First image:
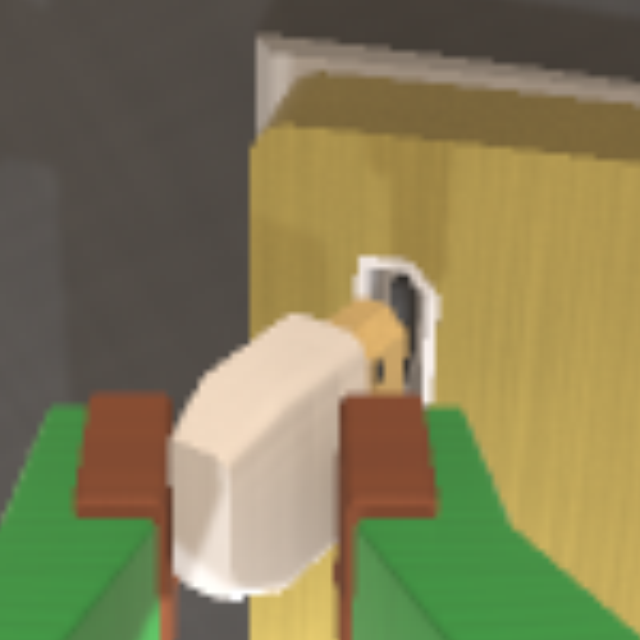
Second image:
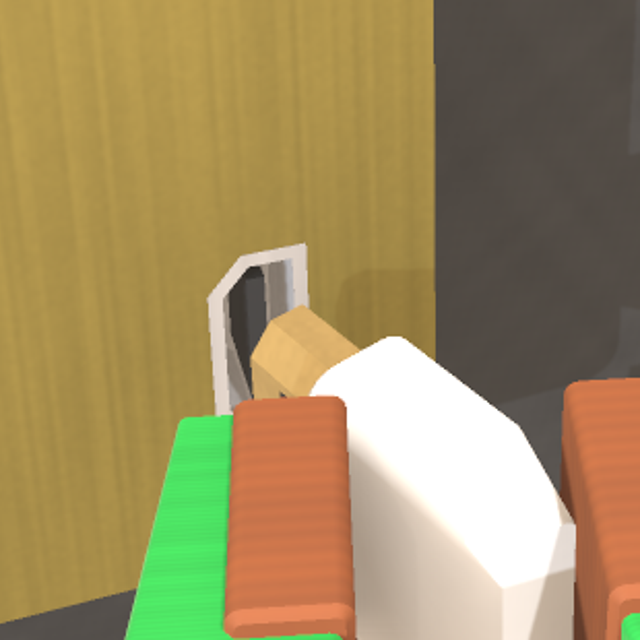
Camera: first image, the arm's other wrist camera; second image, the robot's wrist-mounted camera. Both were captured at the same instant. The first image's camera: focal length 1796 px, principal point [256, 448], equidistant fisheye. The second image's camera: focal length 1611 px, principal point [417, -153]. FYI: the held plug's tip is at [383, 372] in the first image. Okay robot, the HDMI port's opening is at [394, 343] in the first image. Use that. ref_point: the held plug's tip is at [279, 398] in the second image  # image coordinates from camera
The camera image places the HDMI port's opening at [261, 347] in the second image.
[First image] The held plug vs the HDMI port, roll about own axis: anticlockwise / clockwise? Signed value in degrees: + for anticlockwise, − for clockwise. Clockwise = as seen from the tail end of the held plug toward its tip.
0
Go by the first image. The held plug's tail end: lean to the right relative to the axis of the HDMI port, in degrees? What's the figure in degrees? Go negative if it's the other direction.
-21
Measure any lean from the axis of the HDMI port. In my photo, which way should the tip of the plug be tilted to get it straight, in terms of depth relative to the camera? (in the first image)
Away from the camera
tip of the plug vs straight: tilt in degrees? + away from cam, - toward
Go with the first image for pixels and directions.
-8°
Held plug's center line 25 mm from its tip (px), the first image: [209, 513]
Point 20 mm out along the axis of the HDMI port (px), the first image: [351, 463]
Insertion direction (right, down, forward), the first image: [0.24, -0.53, 0.82]
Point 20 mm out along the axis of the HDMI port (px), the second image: [333, 554]
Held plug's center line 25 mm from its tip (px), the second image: [525, 616]
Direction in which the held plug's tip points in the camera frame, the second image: [-0.64, -0.27, 0.72]
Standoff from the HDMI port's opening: 5.4 mm
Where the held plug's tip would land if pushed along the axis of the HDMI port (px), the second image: [262, 349]
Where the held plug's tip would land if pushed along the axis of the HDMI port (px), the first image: [394, 342]
